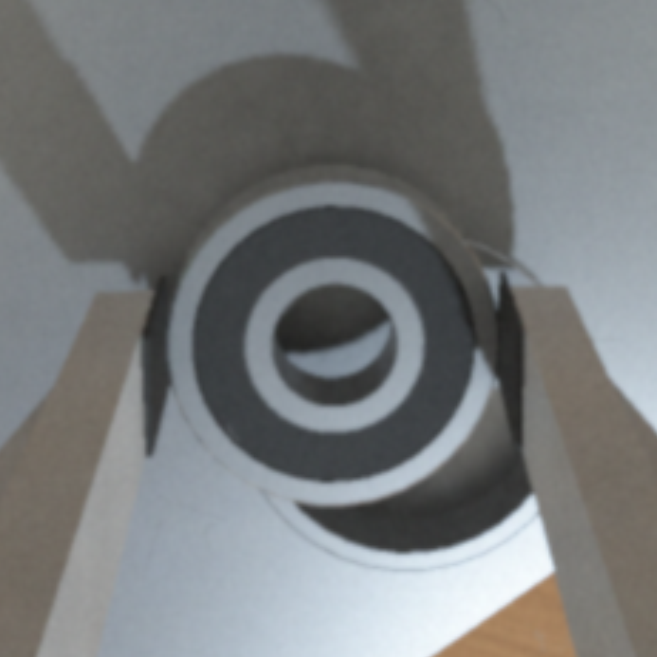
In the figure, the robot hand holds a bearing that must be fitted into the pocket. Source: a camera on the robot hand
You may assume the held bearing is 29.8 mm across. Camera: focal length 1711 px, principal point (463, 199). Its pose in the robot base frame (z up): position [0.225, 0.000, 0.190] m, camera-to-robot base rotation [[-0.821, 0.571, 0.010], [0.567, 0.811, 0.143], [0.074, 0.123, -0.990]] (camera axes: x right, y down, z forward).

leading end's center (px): (332, 319)
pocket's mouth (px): (411, 403)
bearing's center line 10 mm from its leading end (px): (334, 342)
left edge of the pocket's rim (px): (255, 406)
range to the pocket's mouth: 16.8 cm
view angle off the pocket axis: 14.1°
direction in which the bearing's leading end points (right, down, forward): [-0.10, -0.14, 0.99]
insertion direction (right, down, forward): [-0.07, -0.12, 0.99]

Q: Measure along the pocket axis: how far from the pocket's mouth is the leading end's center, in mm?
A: Unclear from nearly end-on: roughly 0 to 14 mm. A look from the side would help.
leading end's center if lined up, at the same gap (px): (412, 407)
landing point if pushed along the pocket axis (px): (332, 316)

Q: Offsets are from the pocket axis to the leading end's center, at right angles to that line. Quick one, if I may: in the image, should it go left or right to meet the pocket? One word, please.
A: right

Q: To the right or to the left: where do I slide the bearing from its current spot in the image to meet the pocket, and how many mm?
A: To the right, 7.6 mm

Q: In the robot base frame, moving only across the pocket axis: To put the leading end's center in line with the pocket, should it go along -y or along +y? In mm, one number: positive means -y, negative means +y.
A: -11.6

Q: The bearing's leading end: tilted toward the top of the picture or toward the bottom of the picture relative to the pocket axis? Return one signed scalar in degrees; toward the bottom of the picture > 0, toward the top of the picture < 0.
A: -1.0

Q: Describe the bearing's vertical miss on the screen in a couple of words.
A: Too far up

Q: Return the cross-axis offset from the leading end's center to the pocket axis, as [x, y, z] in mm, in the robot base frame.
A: [-1.3, 11.6, 0.0]

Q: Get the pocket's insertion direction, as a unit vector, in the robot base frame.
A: [0.00, 0.00, -1.00]

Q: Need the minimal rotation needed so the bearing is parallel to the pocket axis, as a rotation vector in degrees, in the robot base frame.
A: [2, 1, 0]
